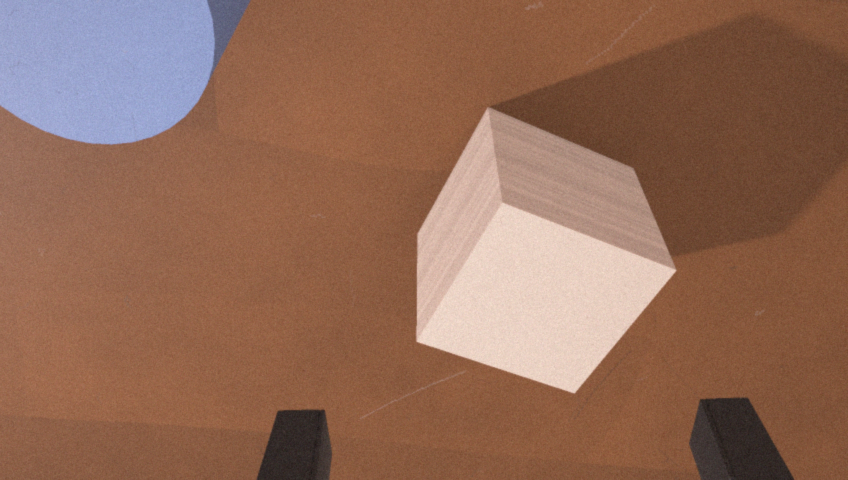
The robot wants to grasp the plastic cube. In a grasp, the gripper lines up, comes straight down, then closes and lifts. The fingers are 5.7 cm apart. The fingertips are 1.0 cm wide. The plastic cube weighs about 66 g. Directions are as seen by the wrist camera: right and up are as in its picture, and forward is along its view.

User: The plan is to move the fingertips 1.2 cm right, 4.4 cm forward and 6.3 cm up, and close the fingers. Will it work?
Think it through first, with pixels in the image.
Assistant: Open fingertips: [408, 87] and [677, 77]
Their height above the table: 1.8 cm
Way in: clear.
Between the pads: nothing. They close 0.9 cm to the side of it.
Answer: No.
